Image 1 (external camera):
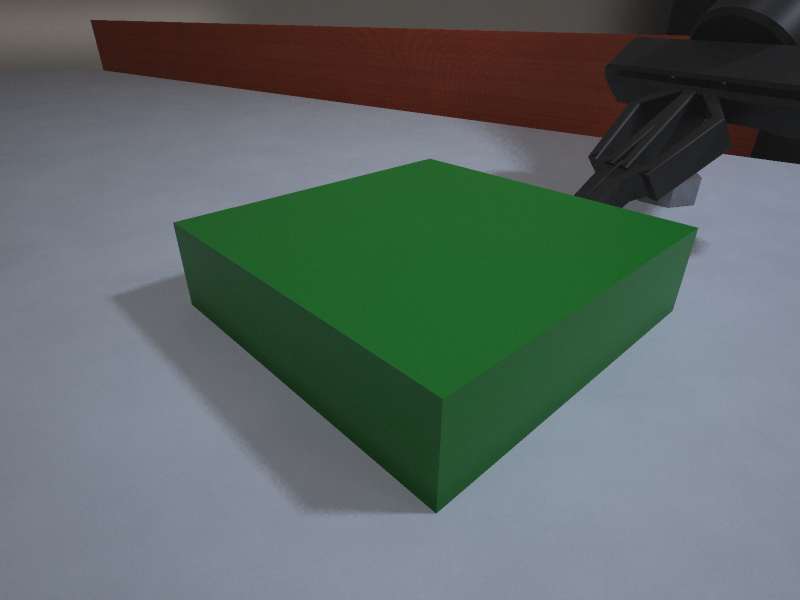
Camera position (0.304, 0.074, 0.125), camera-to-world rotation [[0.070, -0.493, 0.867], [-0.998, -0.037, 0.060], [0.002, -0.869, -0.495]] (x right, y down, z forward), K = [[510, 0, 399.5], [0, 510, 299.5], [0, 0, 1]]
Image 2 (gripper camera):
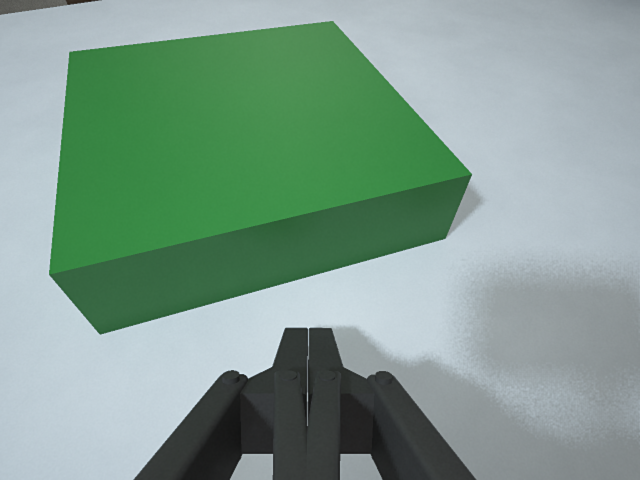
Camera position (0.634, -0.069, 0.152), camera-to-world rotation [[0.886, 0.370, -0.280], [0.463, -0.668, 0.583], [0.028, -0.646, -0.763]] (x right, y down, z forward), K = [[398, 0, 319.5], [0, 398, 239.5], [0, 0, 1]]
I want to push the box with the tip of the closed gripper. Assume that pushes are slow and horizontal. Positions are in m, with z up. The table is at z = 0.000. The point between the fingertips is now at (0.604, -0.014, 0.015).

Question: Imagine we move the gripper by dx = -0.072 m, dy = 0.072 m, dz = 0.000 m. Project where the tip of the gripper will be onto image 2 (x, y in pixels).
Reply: (252, 173)

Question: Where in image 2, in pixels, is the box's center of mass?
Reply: (245, 139)

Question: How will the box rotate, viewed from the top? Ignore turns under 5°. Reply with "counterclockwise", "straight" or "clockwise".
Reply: straight
